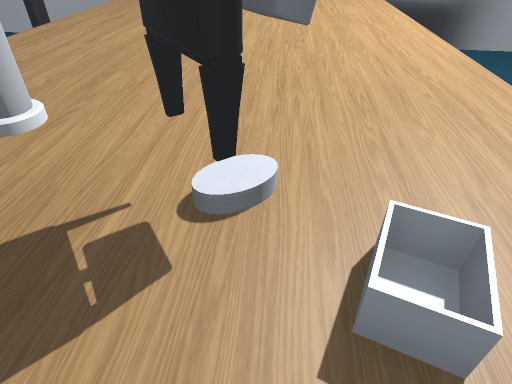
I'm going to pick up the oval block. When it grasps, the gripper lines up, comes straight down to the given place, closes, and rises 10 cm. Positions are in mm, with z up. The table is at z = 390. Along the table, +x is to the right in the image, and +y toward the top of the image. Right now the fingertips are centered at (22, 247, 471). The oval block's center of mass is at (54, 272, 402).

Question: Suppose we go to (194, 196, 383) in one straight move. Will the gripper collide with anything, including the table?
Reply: Yes
